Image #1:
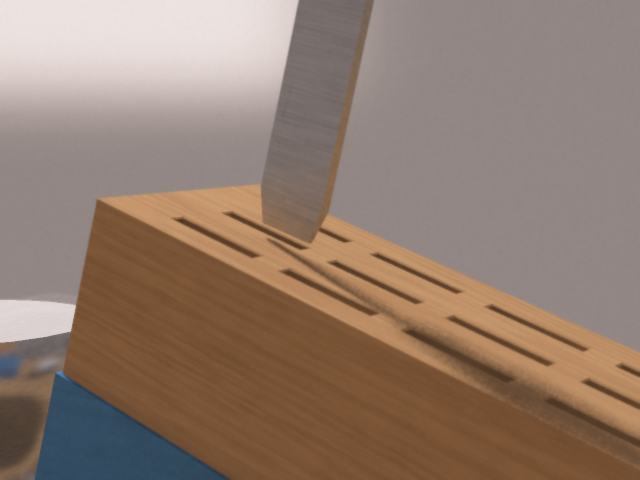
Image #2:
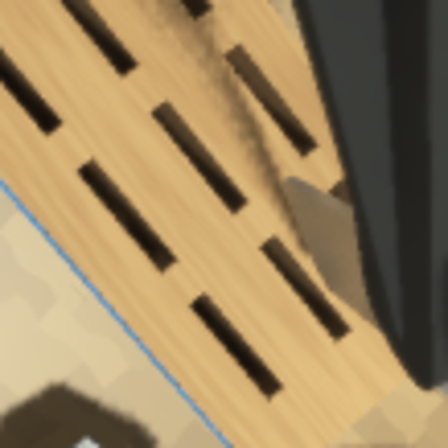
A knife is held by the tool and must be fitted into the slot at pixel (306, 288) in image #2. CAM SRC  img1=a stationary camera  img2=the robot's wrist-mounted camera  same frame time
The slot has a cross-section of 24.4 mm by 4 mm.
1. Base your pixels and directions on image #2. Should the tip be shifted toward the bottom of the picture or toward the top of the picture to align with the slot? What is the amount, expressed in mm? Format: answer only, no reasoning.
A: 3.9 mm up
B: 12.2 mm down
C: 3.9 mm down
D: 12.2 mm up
B
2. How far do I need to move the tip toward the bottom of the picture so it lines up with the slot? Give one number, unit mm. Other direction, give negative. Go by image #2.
12.2
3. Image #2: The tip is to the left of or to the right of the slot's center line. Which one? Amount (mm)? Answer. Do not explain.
1.5 mm left
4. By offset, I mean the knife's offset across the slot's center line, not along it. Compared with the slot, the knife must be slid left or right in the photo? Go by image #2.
Right
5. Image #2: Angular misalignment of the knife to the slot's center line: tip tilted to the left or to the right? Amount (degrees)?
0°
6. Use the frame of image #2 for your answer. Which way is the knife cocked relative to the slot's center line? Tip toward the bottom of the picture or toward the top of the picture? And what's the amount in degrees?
6° up
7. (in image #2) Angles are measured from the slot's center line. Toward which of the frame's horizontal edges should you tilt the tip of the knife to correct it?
Toward the bottom edge
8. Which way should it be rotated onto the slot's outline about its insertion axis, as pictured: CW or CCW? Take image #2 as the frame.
CCW
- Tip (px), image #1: (286, 233)
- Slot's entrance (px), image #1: (265, 230)
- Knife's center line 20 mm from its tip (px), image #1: (304, 146)
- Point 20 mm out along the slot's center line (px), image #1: (285, 149)
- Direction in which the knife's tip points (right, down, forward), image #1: [-0.21, 0.96, 0.18]
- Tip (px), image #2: (301, 227)
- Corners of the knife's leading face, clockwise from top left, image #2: (282, 187), (287, 184), (321, 265), (315, 268)
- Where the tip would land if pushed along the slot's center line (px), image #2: (297, 226)
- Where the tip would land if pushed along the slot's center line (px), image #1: (282, 248)
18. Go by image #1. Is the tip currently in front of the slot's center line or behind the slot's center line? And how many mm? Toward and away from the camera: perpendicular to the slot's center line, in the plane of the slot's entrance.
11.3 mm in front
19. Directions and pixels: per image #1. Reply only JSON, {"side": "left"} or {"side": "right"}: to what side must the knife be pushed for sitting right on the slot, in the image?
{"side": "left"}
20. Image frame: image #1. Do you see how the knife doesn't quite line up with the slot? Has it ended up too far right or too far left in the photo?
It's ended up too far right.
